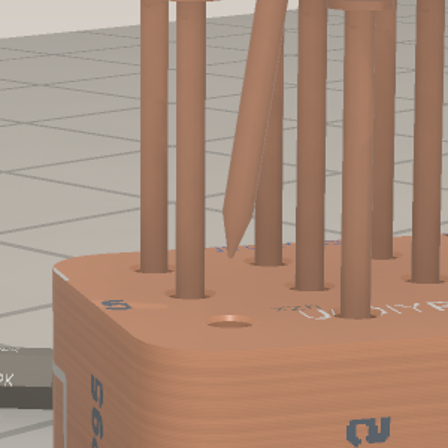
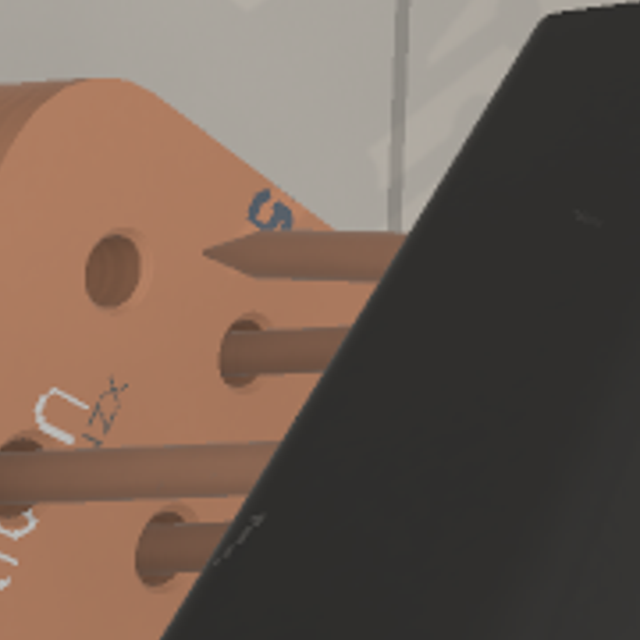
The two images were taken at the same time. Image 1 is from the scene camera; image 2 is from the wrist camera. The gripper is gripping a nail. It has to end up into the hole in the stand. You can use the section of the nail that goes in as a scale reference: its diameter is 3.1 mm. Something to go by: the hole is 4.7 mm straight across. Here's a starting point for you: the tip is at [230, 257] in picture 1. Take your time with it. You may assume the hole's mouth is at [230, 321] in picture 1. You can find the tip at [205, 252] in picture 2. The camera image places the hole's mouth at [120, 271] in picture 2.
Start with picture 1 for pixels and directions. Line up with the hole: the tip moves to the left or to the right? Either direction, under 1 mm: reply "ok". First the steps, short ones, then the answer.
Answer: Tip at [230, 257], hole at [230, 321]
Gap along the axis ≈ 6.9 mm
Pushed straight in, it lands at [229, 324]
Its miss has a component of 0.2 px to the left
Scale that way ≈ 9.82 px/mm
Offset = 0.2 / 9.82 = 0.0 mm
Answer: ok
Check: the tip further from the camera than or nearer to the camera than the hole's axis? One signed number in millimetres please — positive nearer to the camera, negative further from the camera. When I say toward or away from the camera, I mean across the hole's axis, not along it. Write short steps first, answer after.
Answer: Picture 1: tip at [230, 257], hole at [230, 321]
Picture 2: tip at [205, 252], hole at [120, 271]
Let g be the gap along the axis, d the offset away from picture 1's camera, and s the offset to the right in picture 1
s ≈ 0.0 mm
In picture 1 it looks 6.4 mm out along the axis: 0.97 g + 0.23 d = 6.4
In picture 2 it looks -0.9 mm across the axis (down is positive): 0.71 d + 0.7 s = -0.9
Solving: g = 6.9 mm, d = -1.3 mm
Answer: 1.3
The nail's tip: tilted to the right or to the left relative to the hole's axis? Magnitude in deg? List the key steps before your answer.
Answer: Tip at [230, 257]
20 mm back along its center line: [261, 65]
If it were straight, that would be at [231, 61]
The difference has a component of 29.9 px to the right
At about 10.04 px/mm, that's 29.9 / 10.04 = 3.0 mm
Its rear end leans asin(3.0 / 20) = 9° that way, so its tip points to the left
Answer: 9 degrees left
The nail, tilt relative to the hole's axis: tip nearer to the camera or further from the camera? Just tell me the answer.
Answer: Further
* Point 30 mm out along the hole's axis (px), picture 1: [232, 29]
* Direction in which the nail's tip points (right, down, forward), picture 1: [-0.15, 0.97, 0.21]
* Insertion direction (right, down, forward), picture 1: [0.00, 0.99, 0.15]
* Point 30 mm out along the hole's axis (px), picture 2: [541, 248]
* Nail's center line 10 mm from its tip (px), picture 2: [327, 255]
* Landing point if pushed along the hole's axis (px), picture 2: [111, 257]
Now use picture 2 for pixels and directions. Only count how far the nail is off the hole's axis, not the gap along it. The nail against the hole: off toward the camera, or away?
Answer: toward the camera
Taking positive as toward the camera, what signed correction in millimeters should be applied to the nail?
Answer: -0.8 mm
